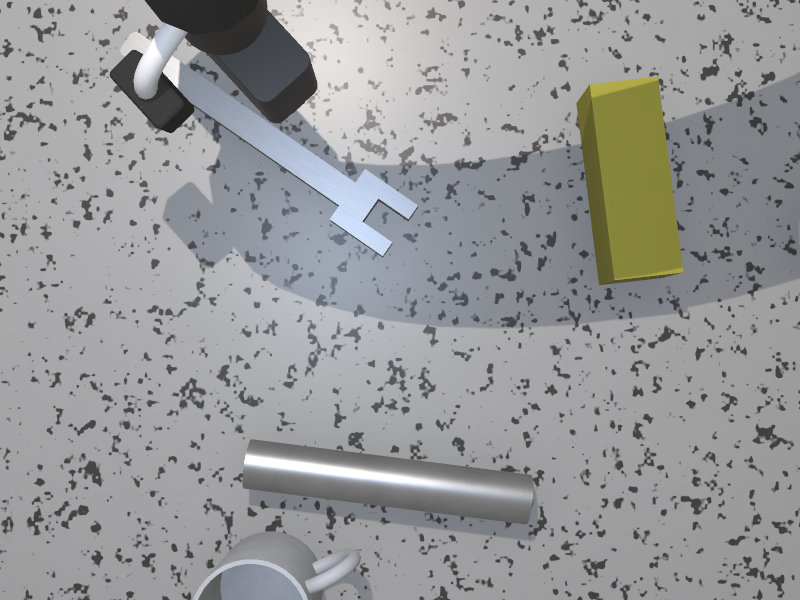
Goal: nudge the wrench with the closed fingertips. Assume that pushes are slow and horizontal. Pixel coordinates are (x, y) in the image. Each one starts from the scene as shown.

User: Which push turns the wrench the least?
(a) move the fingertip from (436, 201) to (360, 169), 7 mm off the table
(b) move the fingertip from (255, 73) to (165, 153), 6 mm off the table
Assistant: (a)

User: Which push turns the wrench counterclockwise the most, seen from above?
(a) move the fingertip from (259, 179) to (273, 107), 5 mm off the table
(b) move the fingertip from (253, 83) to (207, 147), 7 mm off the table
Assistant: (b)

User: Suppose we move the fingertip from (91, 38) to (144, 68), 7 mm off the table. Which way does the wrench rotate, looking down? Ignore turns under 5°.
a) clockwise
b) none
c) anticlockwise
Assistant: b

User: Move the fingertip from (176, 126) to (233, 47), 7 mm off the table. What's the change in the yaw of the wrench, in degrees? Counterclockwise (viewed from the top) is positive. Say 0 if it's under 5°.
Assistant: -23
